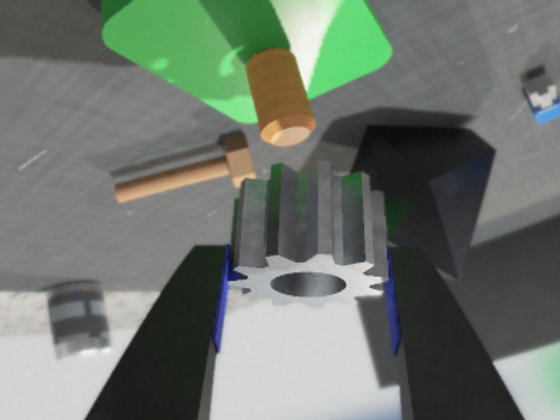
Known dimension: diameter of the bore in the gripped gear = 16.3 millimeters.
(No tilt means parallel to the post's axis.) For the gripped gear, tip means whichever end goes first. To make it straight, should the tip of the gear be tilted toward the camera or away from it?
The tip should be tilted 13° toward the camera.
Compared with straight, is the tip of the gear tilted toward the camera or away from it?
The tip is tilted 13° away from the camera.
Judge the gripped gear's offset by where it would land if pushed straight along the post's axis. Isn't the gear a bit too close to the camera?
No
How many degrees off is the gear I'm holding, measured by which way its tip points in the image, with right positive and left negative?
14°
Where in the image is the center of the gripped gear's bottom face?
[309, 202]
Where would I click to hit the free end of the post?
[290, 136]
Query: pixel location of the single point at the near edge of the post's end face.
[288, 128]
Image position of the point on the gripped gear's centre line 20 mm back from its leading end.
[308, 285]
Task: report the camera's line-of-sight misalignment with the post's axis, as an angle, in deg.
64 deg
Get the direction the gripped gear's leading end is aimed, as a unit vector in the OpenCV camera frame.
[0.01, -0.90, 0.43]
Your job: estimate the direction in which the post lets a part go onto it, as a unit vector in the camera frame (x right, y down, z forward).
[-0.25, -0.94, 0.23]
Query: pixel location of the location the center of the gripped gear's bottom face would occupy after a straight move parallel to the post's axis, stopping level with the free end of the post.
[292, 140]
